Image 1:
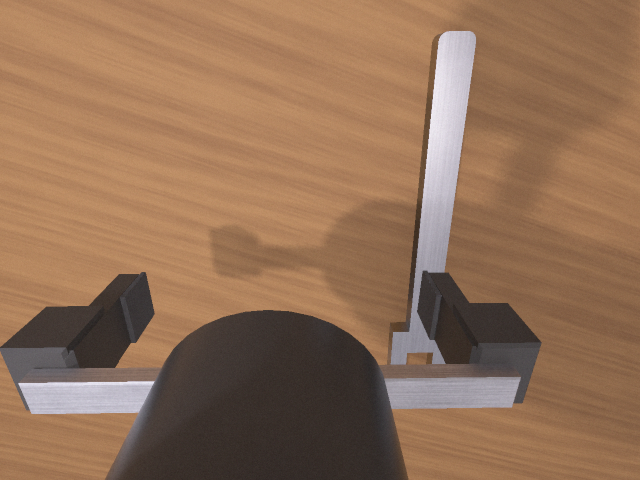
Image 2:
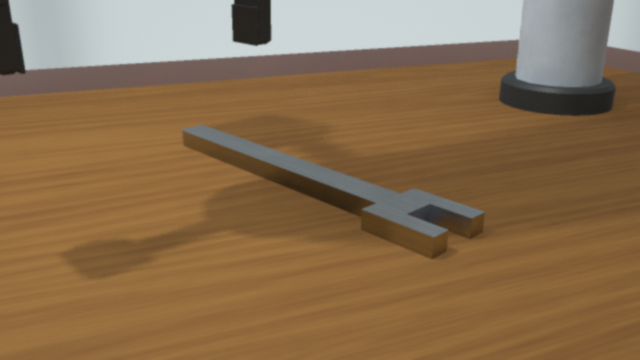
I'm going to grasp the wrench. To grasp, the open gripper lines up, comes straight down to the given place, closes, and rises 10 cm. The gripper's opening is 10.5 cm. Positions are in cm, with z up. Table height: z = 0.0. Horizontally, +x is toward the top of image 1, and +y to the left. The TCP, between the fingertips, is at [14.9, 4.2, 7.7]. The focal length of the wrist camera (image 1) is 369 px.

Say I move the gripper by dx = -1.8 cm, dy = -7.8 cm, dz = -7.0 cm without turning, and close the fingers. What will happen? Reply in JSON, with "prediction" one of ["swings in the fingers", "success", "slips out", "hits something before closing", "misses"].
{"prediction": "success"}
